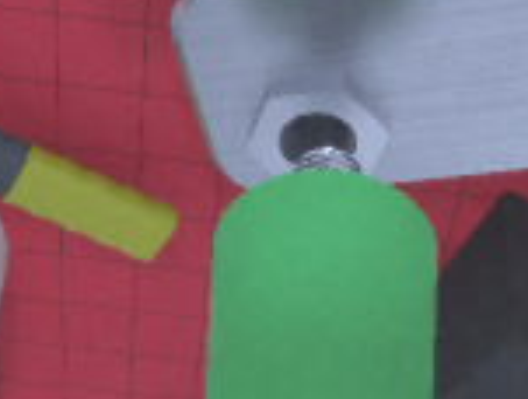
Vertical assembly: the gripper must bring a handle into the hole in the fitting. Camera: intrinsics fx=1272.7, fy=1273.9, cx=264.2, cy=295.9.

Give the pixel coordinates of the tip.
(327, 175)
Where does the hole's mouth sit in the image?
(317, 142)
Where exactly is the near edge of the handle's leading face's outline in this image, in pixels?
(328, 146)
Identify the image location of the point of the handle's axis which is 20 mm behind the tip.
(323, 280)
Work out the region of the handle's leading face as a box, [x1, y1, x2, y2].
[291, 146, 363, 202]
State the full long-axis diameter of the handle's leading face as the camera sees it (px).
72
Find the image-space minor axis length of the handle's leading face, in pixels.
55
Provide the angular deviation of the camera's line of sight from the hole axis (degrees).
42
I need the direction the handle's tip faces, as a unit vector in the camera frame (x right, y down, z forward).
[0.06, -0.71, 0.70]
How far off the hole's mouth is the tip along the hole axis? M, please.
0.0094 m
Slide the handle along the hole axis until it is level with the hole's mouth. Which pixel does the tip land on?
(329, 127)
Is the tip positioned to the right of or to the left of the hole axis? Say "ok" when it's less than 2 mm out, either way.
ok
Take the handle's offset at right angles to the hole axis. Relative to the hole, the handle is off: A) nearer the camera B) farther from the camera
A
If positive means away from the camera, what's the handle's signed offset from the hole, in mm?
-2.9 mm
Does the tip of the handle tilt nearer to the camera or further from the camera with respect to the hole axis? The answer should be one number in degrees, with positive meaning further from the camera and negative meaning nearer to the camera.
4
